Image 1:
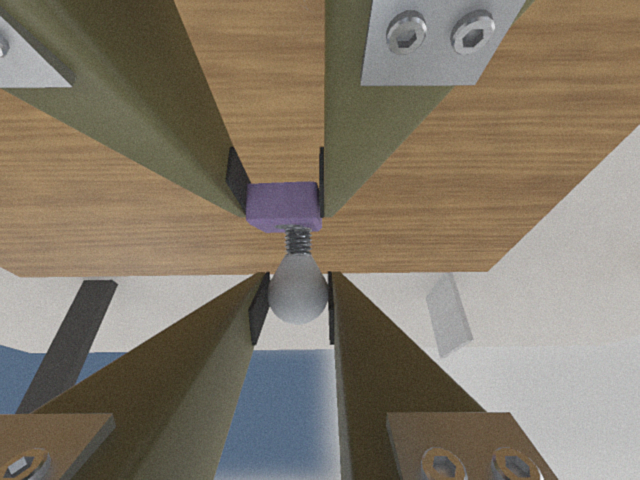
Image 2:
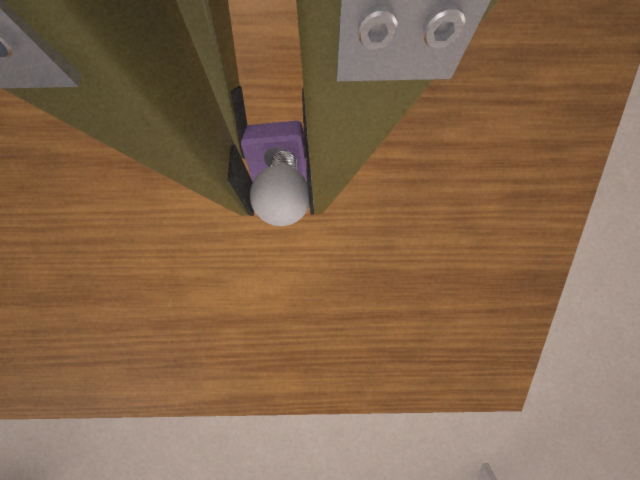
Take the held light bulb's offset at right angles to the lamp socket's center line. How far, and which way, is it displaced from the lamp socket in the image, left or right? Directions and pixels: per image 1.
4 mm right
